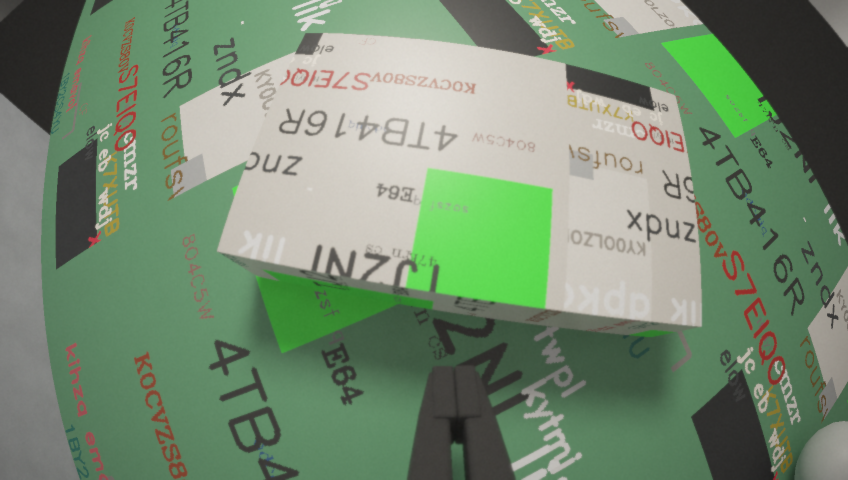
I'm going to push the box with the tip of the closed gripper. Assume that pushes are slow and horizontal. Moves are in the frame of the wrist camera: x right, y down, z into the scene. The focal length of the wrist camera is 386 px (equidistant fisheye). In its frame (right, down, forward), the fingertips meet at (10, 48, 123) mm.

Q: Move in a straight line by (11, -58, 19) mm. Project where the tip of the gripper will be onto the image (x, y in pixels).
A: (478, 212)

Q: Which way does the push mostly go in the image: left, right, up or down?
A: up

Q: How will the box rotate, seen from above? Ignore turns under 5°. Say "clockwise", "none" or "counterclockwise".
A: none
